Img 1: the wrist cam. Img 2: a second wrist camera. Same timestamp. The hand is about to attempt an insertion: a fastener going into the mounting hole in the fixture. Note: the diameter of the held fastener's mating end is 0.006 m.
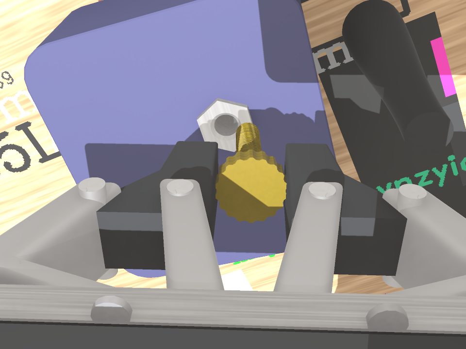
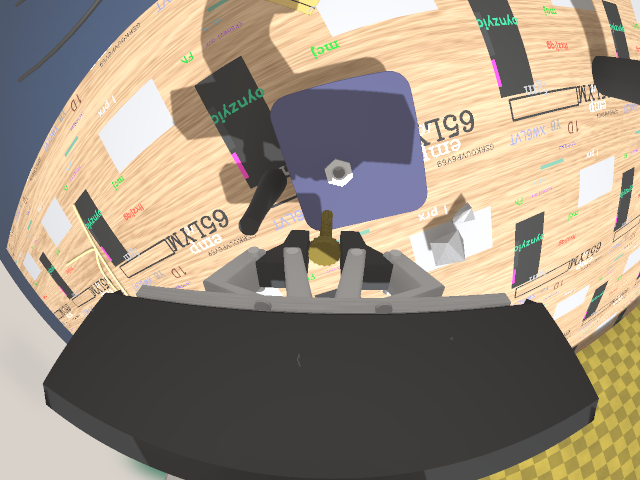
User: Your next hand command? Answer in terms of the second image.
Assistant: Tilt the fastener's rear end 3° right and 7° toward the camera, pivoting on its tip. Move the fastener 8.1 mm right and 13.4 mm toward the camera. Then guide it straight in.
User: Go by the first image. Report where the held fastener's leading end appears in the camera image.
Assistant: (247, 133)
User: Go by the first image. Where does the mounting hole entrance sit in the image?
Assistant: (226, 127)
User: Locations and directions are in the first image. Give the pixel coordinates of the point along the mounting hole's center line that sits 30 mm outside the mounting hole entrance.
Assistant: (220, 179)
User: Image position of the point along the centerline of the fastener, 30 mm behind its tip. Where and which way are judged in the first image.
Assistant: (251, 186)
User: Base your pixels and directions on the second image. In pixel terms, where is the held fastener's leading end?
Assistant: (327, 214)
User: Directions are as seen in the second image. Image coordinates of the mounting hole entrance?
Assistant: (339, 173)
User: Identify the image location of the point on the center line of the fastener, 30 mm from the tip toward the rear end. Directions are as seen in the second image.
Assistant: (324, 251)
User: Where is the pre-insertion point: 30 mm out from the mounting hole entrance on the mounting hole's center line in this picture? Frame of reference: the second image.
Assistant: (341, 189)
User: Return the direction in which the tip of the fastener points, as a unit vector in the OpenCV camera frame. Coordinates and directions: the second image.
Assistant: [0.08, -0.64, 0.77]
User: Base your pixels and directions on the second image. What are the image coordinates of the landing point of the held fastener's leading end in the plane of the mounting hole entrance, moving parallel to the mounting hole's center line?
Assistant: (327, 194)
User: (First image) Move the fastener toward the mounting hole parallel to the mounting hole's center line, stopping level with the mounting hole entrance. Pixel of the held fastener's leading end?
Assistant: (249, 84)
